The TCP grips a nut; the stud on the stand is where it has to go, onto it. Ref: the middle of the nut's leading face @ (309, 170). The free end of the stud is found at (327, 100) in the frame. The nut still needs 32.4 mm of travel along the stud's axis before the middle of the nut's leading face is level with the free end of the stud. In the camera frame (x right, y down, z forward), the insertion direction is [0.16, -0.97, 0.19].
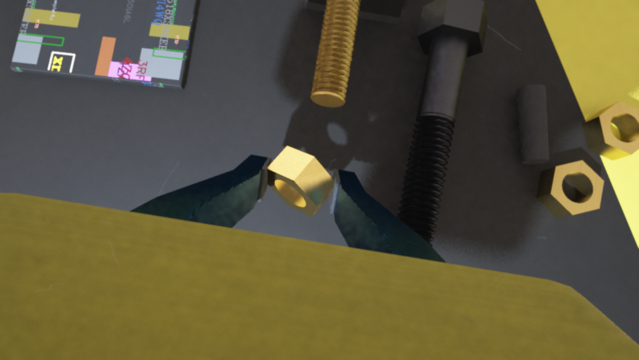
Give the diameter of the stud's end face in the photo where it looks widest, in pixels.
32 px

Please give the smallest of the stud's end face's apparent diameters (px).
12 px

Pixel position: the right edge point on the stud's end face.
(343, 103)

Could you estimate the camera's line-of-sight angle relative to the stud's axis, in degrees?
68°

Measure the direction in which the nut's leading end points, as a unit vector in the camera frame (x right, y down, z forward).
[0.58, -0.71, 0.39]

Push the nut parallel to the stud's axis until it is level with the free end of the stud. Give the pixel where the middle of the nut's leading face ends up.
(321, 100)

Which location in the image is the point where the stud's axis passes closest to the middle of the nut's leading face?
(316, 171)

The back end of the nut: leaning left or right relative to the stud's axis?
left

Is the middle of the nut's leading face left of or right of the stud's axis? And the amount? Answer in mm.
left, 3 mm

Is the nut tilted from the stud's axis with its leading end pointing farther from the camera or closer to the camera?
farther

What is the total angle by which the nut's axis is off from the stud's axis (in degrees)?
31°
